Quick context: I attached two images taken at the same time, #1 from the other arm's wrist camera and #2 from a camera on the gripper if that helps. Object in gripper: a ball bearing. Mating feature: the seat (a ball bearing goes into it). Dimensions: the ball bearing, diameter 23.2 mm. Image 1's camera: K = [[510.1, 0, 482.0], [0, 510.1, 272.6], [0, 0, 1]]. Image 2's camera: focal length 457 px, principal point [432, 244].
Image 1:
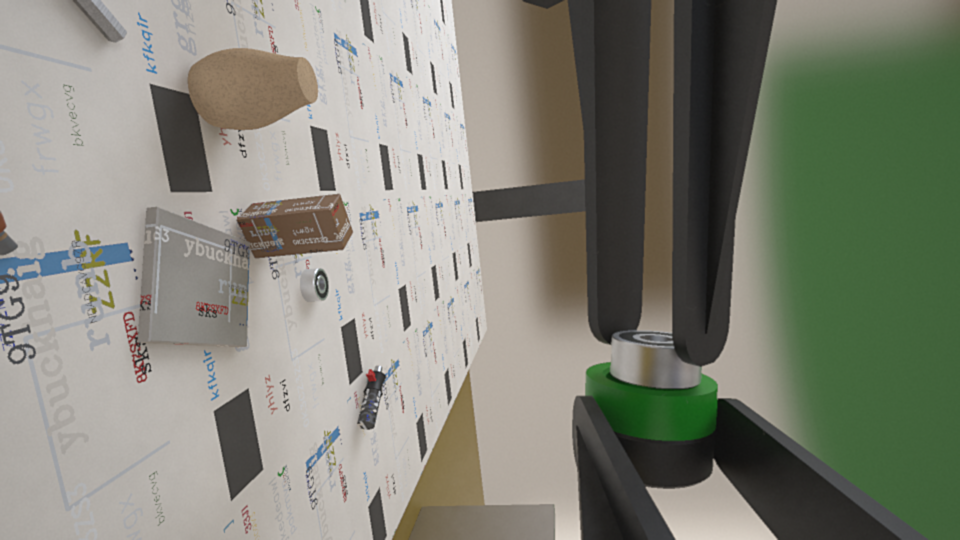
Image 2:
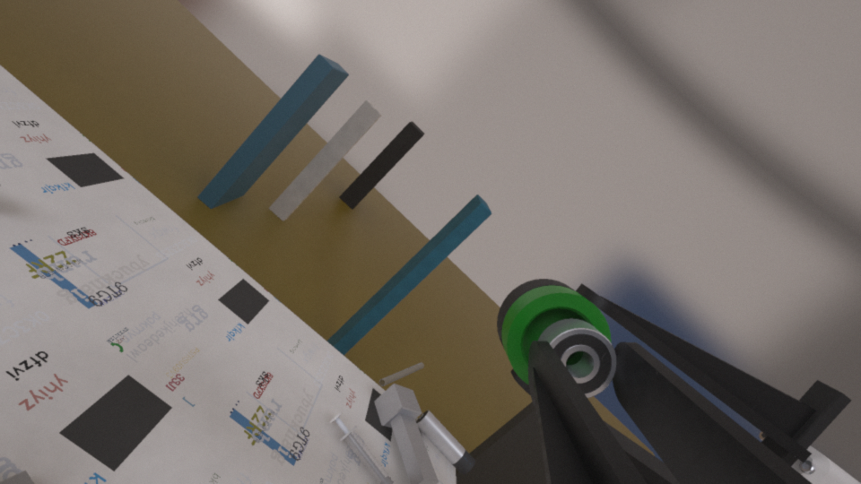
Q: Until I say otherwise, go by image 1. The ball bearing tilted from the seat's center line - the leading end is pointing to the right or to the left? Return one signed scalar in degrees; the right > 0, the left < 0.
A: 0

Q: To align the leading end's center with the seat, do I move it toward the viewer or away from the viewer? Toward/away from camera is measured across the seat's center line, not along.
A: Away

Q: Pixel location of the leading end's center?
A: [654, 375]

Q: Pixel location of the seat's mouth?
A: [649, 376]

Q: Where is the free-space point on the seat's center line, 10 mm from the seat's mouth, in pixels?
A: [651, 341]

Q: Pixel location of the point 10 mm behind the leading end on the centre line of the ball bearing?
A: [656, 338]

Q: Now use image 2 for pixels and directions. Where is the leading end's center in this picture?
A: [569, 352]

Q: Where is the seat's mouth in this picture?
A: [559, 343]

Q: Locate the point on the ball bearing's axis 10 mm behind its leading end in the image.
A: [579, 364]

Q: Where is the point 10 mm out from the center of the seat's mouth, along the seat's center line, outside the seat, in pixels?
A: [568, 354]

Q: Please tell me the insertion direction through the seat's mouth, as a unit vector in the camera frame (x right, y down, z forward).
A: [-0.01, -0.13, 0.99]

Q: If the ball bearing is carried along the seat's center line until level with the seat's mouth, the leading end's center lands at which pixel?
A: [568, 350]

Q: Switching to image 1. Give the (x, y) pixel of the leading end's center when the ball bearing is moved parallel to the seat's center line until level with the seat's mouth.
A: [654, 380]
